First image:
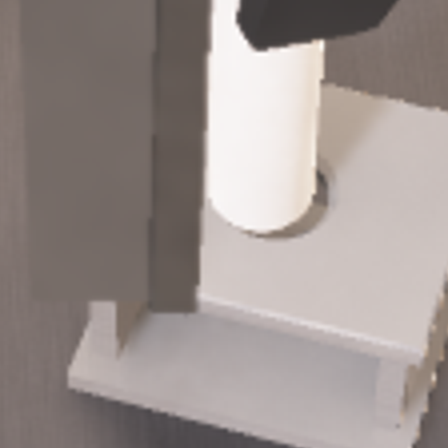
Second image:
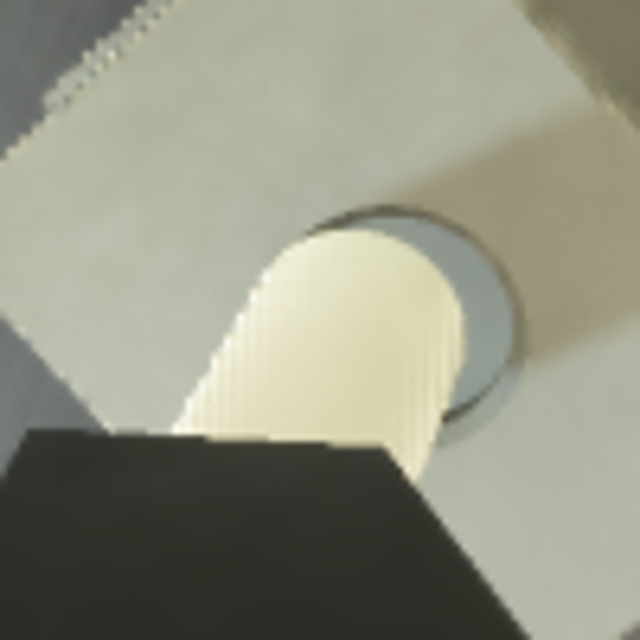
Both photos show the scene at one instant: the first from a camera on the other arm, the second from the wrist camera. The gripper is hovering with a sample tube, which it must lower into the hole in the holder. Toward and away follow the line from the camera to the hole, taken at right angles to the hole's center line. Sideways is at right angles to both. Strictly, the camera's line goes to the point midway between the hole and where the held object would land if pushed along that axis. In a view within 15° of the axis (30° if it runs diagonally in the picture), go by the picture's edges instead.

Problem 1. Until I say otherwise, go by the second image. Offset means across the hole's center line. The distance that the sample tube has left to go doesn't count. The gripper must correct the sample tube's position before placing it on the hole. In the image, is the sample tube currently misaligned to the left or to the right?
To the left
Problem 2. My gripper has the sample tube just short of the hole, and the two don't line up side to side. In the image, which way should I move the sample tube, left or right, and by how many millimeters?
Right, 1.7 mm
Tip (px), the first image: (261, 194)
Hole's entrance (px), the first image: (276, 189)
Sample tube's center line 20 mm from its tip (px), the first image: (265, 73)
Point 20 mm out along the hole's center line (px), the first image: (281, 69)
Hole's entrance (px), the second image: (394, 332)
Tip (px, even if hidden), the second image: (359, 327)
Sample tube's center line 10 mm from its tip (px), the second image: (321, 406)
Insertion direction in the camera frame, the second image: [0.24, -0.47, 0.85]
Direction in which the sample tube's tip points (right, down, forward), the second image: [0.24, -0.47, 0.85]
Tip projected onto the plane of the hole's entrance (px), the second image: (360, 326)
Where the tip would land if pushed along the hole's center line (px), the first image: (261, 195)
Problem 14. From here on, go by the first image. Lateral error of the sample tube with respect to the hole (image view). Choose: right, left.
Left
